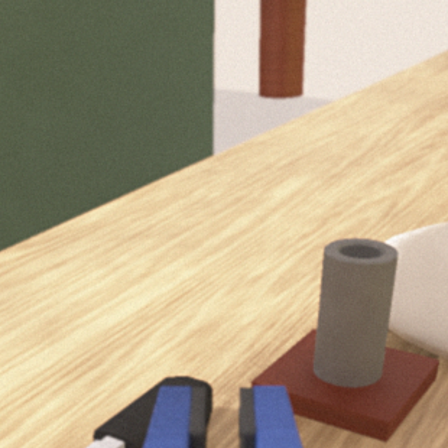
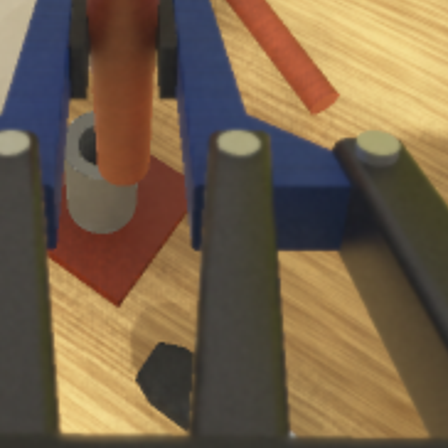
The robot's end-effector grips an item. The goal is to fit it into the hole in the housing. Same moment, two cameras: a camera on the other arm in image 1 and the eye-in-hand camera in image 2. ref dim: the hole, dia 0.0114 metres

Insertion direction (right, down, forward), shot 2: [0.02, 0.54, 0.84]
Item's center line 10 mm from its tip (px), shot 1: (282, 47)
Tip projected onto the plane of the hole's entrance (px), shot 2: (120, 235)
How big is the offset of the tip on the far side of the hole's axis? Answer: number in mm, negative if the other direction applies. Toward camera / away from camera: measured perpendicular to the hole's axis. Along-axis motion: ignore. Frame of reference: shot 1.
-9.7
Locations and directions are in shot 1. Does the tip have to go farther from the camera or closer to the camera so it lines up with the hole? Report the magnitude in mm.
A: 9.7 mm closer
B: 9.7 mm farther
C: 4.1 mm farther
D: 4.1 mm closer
B
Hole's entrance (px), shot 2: (101, 143)
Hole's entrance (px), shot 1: (360, 249)
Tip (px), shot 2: (123, 162)
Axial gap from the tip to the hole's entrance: 39.3 mm
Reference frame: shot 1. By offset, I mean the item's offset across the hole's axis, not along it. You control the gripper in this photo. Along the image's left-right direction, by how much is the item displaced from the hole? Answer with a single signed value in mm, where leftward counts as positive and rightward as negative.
+22.5 mm
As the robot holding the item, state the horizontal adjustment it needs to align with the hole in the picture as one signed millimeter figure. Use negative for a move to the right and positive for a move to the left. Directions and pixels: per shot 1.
-22.5 mm
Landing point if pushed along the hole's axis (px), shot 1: (272, 258)
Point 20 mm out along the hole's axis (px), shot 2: (100, 103)
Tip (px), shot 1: (280, 94)
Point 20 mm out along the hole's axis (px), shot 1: (369, 172)
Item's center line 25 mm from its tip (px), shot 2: (123, 102)
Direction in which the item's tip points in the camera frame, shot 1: [0.03, 0.85, 0.52]
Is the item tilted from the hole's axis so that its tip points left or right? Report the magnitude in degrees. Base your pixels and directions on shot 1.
2 degrees right
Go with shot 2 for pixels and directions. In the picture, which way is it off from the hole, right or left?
right
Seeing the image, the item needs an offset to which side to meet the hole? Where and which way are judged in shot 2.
The left
